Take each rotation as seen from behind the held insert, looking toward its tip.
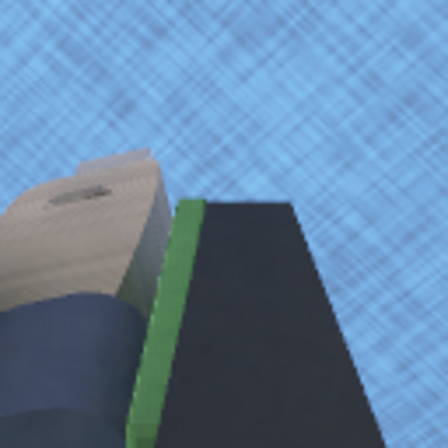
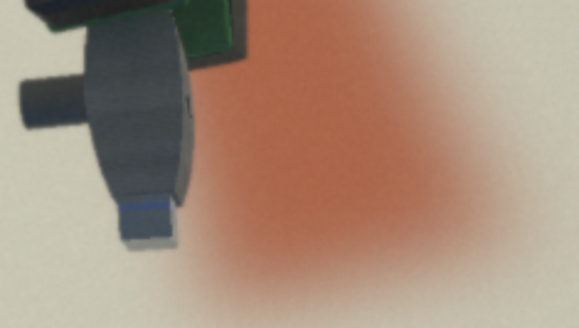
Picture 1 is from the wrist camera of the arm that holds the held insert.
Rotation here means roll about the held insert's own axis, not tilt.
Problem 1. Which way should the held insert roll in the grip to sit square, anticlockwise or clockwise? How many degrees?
13° clockwise
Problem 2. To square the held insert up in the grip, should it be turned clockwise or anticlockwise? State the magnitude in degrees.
13° clockwise
